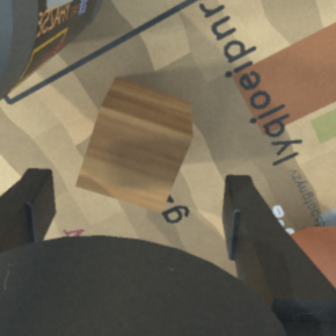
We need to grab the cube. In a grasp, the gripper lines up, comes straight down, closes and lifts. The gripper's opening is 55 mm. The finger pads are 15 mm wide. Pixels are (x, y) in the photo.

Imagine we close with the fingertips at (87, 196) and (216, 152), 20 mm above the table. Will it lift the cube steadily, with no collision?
No.
